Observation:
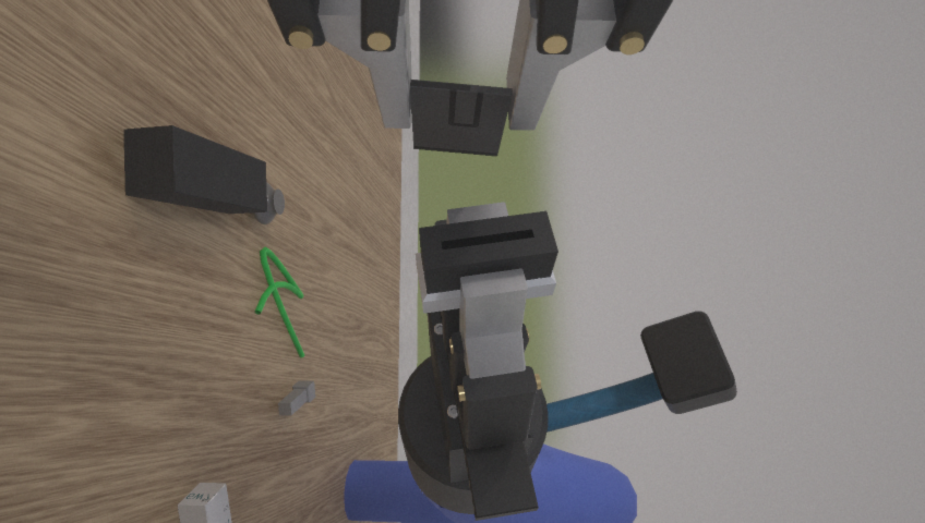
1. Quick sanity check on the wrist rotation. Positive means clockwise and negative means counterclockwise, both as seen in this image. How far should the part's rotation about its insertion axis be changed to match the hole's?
-14°
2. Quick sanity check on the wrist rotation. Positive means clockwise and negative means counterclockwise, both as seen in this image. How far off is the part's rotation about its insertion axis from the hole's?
14°
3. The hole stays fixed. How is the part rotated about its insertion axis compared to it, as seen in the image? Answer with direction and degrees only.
clockwise 14 degrees
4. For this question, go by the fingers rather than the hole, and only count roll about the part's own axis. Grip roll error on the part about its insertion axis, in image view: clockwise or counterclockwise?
clockwise
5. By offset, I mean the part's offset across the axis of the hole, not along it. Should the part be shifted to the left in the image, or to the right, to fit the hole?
It should be shifted to the right.
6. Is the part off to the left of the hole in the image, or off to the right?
It's off to the left.
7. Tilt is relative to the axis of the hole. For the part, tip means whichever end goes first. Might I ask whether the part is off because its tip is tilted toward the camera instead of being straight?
No
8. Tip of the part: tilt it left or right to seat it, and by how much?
Right by 3°
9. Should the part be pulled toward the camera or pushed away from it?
pulled
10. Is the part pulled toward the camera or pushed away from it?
pushed
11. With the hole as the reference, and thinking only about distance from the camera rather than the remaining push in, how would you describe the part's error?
Further from the camera than the target
